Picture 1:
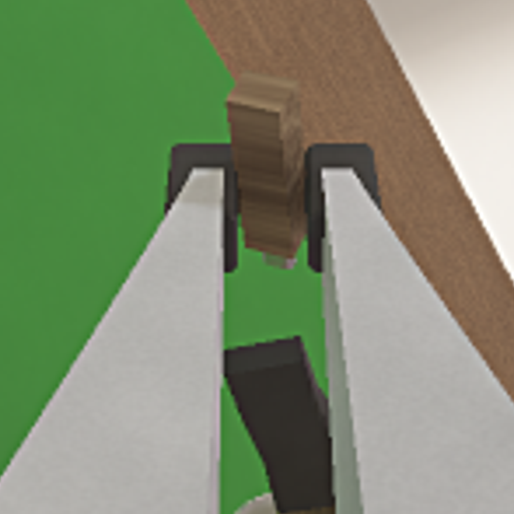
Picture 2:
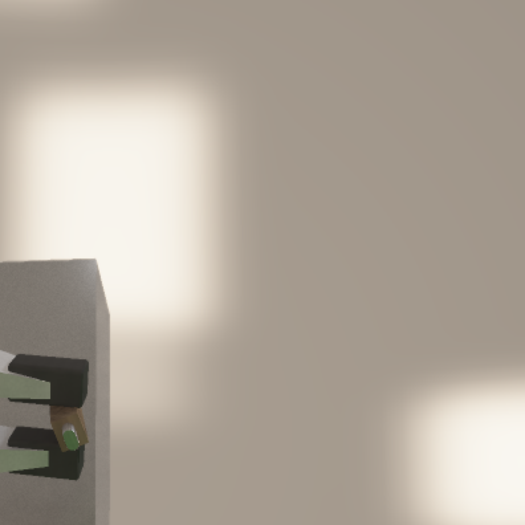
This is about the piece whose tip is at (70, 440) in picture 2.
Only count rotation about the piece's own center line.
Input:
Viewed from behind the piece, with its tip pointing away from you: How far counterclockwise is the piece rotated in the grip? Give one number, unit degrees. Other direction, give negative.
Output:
-22.5
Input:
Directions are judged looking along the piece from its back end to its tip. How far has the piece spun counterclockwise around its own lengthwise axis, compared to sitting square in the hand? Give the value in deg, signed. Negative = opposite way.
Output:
-22.5
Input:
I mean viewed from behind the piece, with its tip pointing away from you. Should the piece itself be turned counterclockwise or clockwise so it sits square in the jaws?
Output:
counterclockwise
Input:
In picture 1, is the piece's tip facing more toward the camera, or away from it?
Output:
away
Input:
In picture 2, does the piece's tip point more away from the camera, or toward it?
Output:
toward
